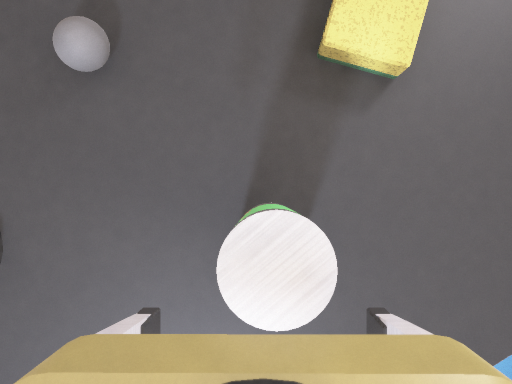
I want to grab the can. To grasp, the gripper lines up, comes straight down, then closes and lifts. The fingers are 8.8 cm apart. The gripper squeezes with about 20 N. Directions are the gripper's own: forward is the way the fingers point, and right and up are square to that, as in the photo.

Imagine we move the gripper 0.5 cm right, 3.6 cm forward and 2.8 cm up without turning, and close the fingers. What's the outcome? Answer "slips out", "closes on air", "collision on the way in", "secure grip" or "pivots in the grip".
secure grip

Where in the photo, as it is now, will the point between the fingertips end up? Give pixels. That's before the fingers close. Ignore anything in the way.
[271, 249]

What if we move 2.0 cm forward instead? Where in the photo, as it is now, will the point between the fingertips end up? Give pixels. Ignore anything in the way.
[262, 312]

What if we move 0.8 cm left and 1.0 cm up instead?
[244, 305]

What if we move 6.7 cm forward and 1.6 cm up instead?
[262, 261]

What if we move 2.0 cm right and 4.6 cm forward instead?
[298, 296]
